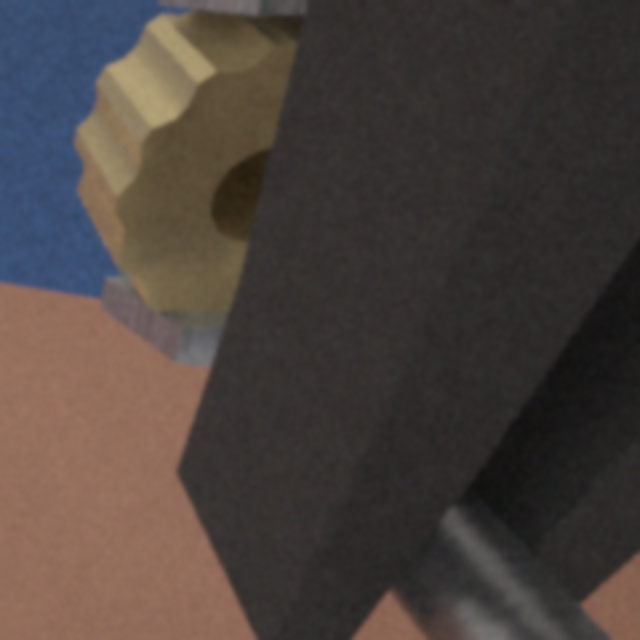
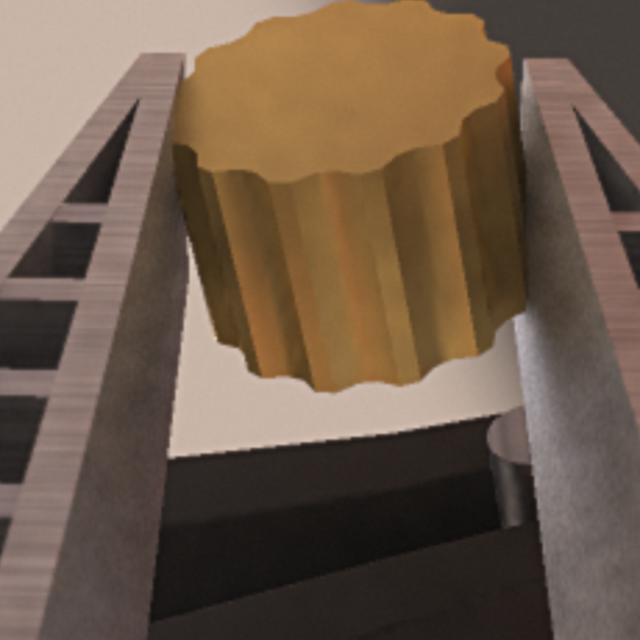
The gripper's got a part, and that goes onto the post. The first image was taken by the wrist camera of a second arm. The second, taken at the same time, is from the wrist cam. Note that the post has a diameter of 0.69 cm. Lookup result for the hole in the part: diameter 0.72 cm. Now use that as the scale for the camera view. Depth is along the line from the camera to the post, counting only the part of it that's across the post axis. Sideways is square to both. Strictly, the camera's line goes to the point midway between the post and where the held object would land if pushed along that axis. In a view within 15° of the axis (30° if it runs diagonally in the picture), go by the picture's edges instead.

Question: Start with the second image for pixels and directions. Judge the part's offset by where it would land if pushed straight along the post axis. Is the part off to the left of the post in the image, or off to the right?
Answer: It's off to the left.

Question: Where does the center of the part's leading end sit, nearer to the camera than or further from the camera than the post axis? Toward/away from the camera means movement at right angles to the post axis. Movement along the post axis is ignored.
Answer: further

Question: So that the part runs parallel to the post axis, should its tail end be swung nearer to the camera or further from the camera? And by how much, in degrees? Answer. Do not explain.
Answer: 4.4 deg further

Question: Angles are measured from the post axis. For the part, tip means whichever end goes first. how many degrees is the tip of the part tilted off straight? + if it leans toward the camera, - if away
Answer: -4.4°
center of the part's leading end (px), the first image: [260, 195]
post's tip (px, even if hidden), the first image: [296, 382]
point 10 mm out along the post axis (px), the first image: [244, 321]
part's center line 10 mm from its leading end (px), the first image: [222, 150]
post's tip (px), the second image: [537, 432]
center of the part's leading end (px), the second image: [373, 285]
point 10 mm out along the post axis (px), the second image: [518, 308]
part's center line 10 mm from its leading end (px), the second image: [348, 158]
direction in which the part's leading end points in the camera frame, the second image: [0.18, 0.84, 0.51]
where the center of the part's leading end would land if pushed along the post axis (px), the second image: [403, 443]
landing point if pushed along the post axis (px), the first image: [334, 266]
